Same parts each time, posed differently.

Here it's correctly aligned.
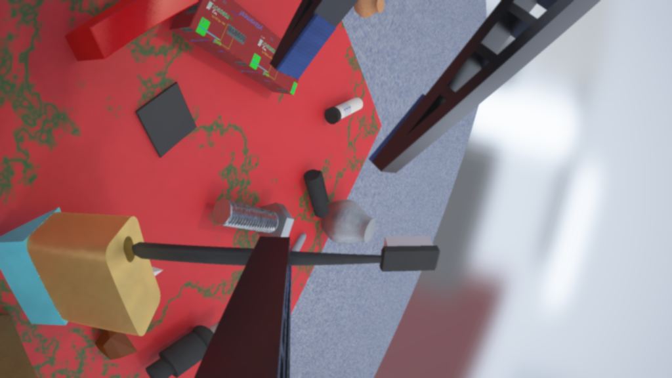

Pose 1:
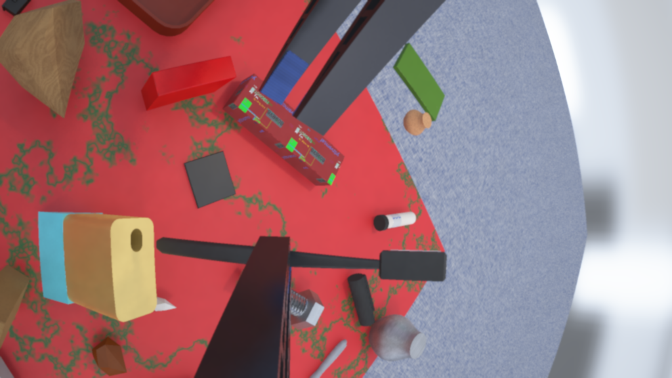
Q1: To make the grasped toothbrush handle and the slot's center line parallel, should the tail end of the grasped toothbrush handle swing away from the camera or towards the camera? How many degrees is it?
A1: away, 0.1°
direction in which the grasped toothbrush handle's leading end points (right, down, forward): [-0.96, 0.00, 0.27]
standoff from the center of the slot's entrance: 19.7 mm

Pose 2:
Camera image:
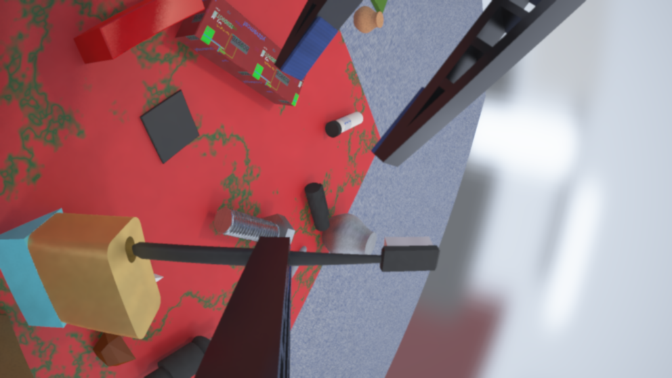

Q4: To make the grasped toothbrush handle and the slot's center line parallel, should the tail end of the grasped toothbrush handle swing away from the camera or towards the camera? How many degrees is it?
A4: 0.0°
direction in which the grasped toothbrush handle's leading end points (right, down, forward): [-1.00, -0.02, -0.04]
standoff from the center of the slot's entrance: 1.6 mm

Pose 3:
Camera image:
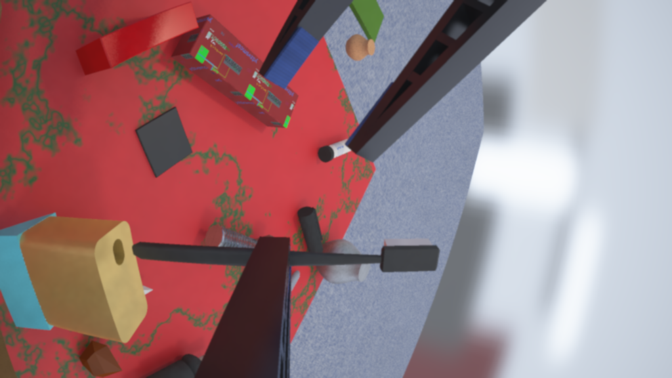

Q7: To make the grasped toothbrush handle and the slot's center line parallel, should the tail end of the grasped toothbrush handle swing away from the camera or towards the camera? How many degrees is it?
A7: towards, 0.1°
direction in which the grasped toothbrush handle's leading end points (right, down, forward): [-1.00, -0.02, -0.04]
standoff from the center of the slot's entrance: 9.2 mm

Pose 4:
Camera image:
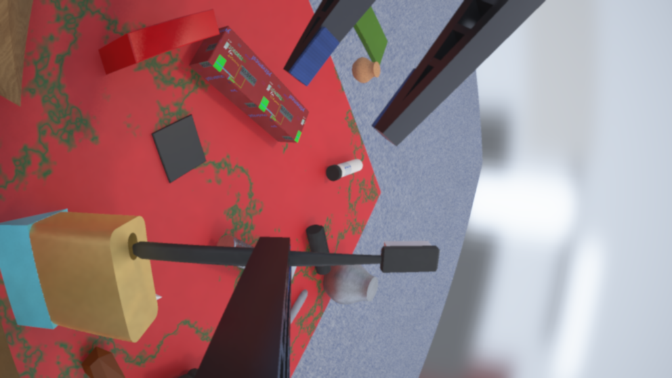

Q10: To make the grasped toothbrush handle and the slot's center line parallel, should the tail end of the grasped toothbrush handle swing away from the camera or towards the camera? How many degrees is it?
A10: away, 0.1°
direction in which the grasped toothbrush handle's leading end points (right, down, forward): [-1.00, -0.02, -0.04]
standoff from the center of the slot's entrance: 0.2 mm

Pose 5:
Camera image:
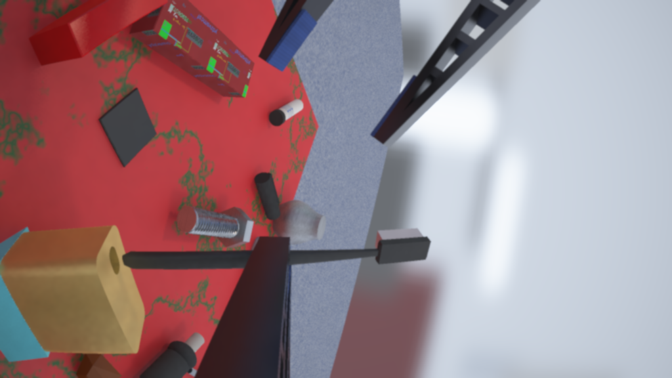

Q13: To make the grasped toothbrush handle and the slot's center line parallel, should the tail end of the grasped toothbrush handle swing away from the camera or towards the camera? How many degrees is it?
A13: away, 1.6°
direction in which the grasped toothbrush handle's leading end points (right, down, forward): [-0.98, 0.02, -0.22]
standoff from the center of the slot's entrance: 4.7 mm

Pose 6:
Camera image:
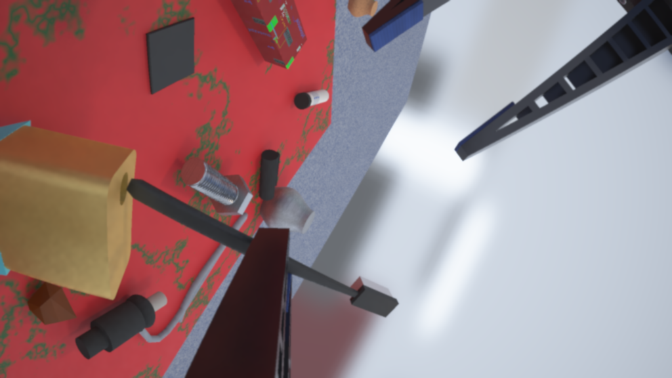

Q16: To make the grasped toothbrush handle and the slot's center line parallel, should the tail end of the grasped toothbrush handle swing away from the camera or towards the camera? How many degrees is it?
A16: towards, 8.6°
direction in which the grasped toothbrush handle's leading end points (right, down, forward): [-0.78, -0.47, -0.42]
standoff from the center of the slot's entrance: 0.9 mm

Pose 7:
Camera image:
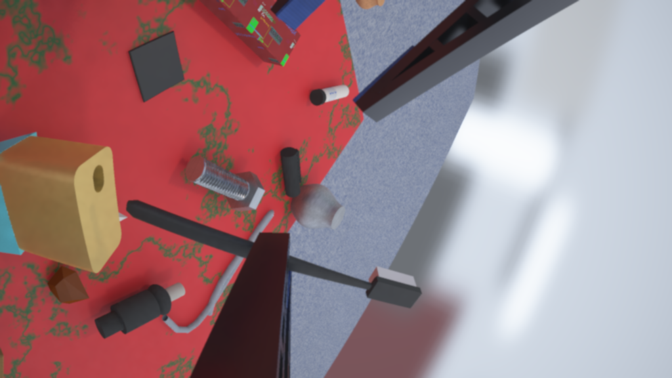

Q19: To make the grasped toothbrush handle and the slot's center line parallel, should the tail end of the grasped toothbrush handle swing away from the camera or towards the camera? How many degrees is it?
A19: towards, 7.4°
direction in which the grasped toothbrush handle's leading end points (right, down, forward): [-0.92, -0.33, -0.22]
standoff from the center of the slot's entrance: 20.8 mm
